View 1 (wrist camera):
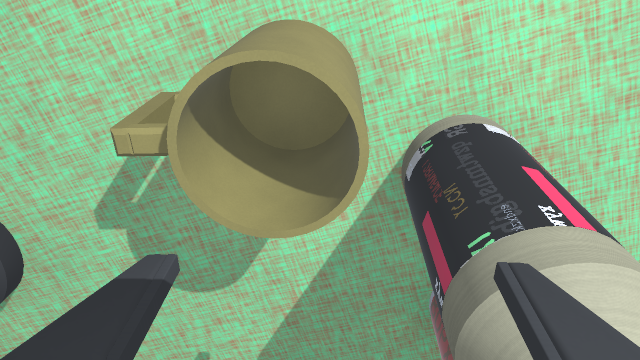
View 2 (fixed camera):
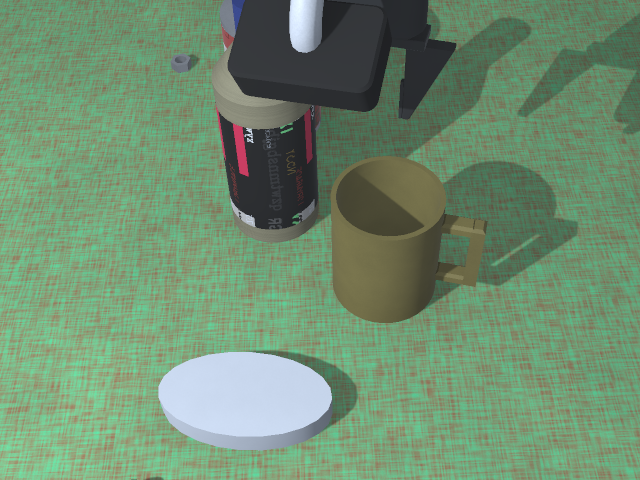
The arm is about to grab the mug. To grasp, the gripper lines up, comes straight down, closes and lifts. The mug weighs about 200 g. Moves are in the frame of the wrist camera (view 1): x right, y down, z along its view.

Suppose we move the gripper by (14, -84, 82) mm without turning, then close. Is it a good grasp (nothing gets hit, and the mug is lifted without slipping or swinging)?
No.

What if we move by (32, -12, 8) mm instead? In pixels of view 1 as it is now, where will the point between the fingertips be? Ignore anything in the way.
(482, 199)

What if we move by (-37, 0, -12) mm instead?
(112, 279)

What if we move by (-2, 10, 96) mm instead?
(321, 243)

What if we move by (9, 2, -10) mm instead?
(388, 290)
